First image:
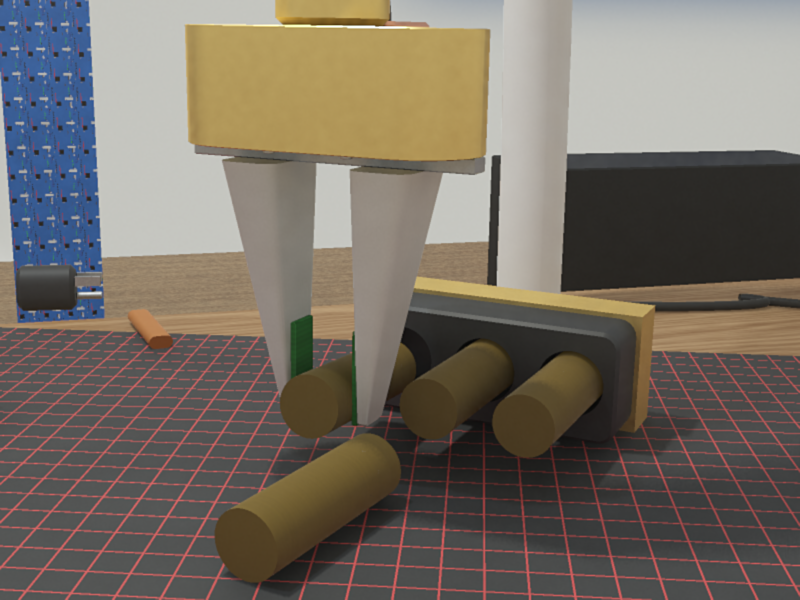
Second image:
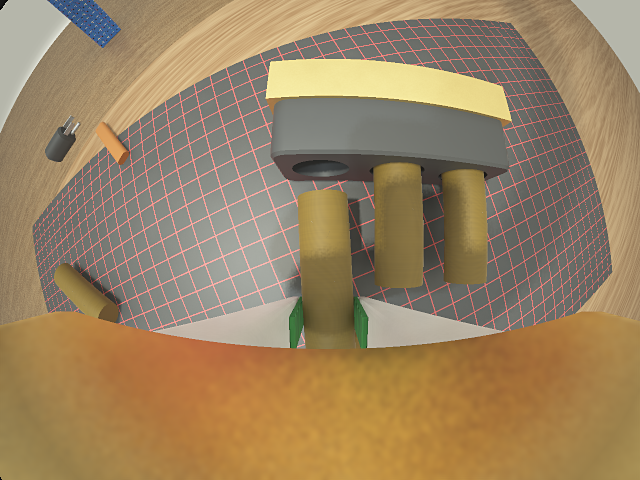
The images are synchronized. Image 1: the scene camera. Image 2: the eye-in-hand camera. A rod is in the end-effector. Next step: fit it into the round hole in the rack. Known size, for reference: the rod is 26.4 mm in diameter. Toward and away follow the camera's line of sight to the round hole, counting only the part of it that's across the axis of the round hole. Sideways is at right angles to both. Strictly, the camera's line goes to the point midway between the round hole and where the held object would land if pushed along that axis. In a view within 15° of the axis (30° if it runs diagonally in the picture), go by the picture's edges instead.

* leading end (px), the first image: (390, 367)
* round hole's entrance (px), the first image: (402, 357)
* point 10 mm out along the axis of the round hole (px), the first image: (393, 362)
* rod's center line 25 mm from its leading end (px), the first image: (367, 377)
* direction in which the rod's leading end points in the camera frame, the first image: [0.39, -0.14, 0.91]
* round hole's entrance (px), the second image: (320, 169)
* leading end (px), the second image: (322, 196)
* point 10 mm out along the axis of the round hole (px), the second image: (320, 187)
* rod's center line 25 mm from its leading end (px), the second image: (324, 243)
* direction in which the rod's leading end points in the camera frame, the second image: [-0.05, -1.00, 0.08]
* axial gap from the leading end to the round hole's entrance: 15 mm
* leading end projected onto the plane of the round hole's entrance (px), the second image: (322, 169)
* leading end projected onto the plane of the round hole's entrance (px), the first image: (404, 358)
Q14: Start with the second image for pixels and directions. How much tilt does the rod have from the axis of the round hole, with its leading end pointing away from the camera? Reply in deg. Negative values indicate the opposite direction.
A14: 5
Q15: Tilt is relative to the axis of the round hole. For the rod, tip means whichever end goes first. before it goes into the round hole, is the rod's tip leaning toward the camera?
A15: no
